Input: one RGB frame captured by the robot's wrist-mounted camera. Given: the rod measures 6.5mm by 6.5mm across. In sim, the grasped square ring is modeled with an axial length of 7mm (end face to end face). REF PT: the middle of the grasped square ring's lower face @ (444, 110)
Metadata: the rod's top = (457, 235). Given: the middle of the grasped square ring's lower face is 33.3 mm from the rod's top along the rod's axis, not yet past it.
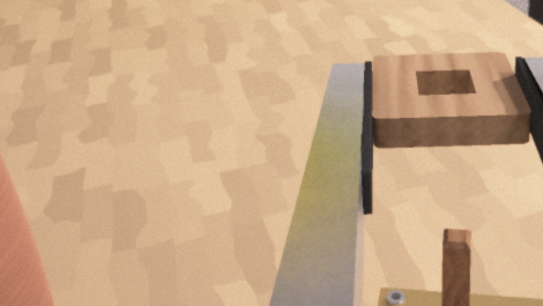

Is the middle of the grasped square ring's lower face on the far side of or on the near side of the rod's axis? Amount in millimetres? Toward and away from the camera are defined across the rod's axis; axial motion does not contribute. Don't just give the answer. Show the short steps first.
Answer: Leading end at (444, 110), rod at (457, 235)
Gap along the axis ≈ 33.3 mm
Pushed straight on, it lands at (444, 235)
Its miss has a component of 1.0 px to the near side
Scale that way ≈ 2.92 px/mm
Offset = 1.0 / 2.92 = 0.3 mm
Answer: 0.3 mm to the near side

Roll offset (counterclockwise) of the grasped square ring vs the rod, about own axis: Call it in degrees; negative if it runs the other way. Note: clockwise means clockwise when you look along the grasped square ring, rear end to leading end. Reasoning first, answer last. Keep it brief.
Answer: Across its leading end, its midline runs from (373, 112) to (515, 108)
Matched to the rod, that would run from (374, 107) to (517, 112)
So it's rolled about 8° counterclockwise
Answer: +8

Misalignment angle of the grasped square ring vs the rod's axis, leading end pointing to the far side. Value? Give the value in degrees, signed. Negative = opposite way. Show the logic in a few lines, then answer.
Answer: If it were straight, the grasped square ring would be seen about 60° from end-on
It's seen about 62° from end-on
Its rear end leans 62 - 60 = 2° to the far side, so its leading end points to the near side
Answer: -2

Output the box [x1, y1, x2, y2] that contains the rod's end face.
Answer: [447, 228, 466, 242]

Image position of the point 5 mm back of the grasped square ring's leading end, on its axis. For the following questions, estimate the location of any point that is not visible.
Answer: (444, 88)

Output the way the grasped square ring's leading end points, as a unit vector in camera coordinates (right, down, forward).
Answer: [0.03, 0.94, 0.34]

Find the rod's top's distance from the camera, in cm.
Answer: 16.7 cm

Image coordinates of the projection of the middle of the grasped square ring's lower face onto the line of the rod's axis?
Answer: (458, 109)
